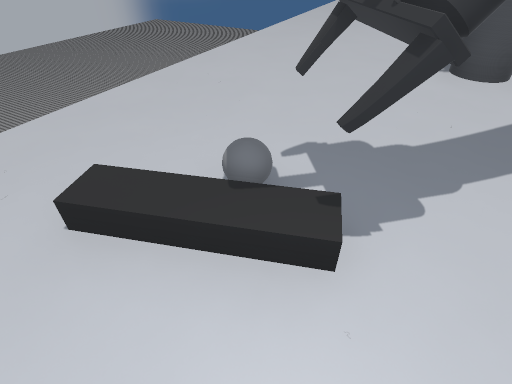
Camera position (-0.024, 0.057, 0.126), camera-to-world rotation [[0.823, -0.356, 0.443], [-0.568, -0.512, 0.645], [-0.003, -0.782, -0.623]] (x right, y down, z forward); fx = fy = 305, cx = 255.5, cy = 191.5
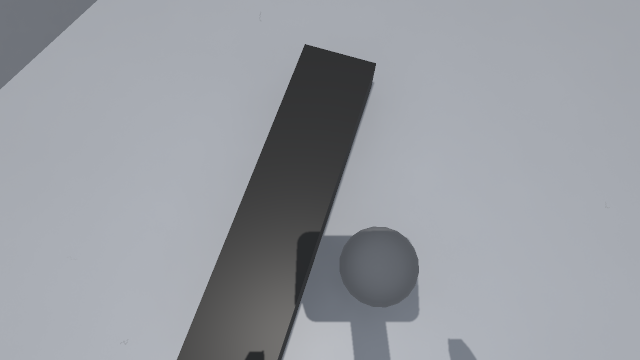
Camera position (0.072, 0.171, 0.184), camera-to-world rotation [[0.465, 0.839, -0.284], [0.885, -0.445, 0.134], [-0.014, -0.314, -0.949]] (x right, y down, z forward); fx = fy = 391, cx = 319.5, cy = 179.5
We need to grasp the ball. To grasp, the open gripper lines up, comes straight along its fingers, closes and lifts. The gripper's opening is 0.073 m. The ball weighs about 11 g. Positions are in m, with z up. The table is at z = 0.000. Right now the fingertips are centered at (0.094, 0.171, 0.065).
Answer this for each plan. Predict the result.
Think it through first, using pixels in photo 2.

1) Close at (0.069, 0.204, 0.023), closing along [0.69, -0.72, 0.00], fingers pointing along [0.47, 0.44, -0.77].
Open fingertips: (369, 356) and (417, 181)
Their height above the table: 0.023 m
Way in: clear.
The fingers overlap it by 0.014 m from their tips.
Width at the pads: 0.029 m
Once gripped, the pads press on it about 30° from head-on.
Weight: about 11 g
Center of mass: (378, 265)
The pads can hold that.
Answer: It's held firmly, and lifts cleanly.
